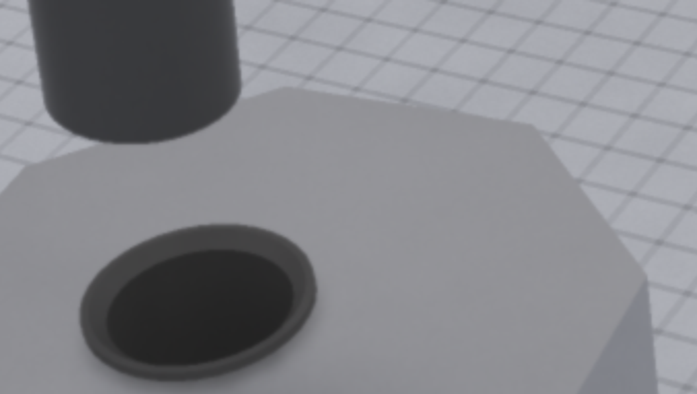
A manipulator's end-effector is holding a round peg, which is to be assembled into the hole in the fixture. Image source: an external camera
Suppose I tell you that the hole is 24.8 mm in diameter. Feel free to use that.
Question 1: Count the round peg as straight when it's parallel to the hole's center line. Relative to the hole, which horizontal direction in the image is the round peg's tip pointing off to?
Left
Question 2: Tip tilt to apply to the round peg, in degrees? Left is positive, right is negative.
-6°
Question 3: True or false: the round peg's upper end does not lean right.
false
